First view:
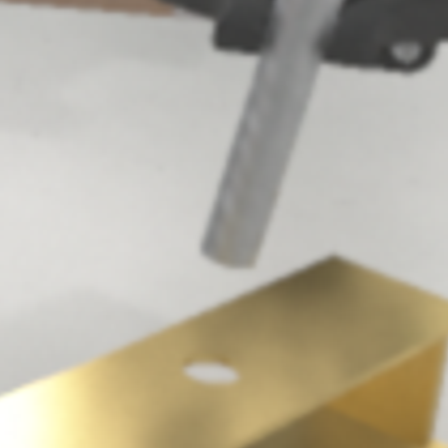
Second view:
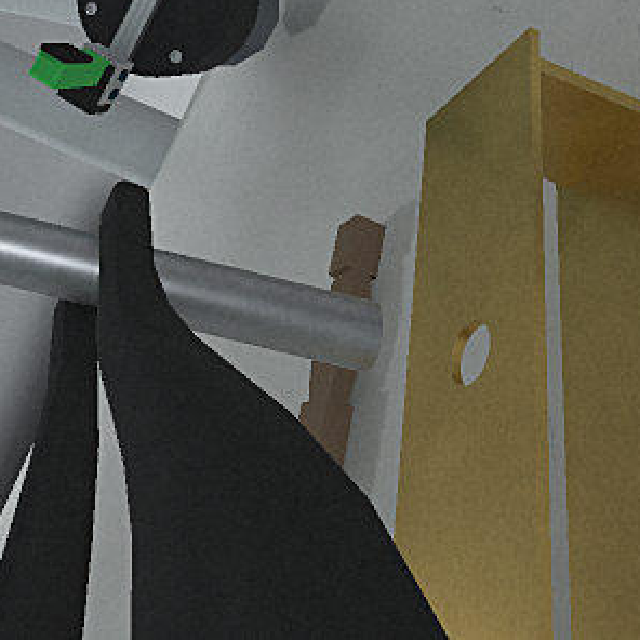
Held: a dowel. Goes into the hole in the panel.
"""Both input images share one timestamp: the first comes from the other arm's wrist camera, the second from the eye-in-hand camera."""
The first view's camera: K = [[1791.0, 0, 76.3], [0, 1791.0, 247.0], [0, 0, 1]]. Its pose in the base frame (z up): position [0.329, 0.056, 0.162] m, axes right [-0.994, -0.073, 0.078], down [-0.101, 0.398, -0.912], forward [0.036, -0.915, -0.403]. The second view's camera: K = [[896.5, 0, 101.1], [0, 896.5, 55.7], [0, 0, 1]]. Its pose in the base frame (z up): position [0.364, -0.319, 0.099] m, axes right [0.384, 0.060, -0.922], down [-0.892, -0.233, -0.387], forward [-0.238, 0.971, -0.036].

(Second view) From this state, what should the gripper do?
Swing the dowel's rear end 9 deg toward the top of the picture and 4 deg nearer to the camera, pivoting on its tip. Shift the dowel 3.2 mm toward the top of the picture and 6.1 mm further from the camera. Then guide it straight in.

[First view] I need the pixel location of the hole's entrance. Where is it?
(212, 368)

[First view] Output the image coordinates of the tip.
(227, 255)

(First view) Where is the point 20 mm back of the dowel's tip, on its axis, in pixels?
(263, 143)

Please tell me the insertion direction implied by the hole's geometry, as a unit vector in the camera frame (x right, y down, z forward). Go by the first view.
[-0.08, 0.91, 0.40]

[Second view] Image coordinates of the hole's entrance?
(469, 352)

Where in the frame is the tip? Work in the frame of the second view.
(369, 336)

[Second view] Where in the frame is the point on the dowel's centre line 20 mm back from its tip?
(224, 301)

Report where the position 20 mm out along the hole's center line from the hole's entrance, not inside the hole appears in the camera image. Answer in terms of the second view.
(341, 299)

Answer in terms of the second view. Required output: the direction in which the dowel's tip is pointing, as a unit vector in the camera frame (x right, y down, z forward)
[0.97, 0.23, -0.01]

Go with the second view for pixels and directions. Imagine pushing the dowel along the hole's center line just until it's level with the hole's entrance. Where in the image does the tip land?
(484, 383)

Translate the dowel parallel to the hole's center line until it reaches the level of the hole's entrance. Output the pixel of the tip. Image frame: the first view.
(216, 349)
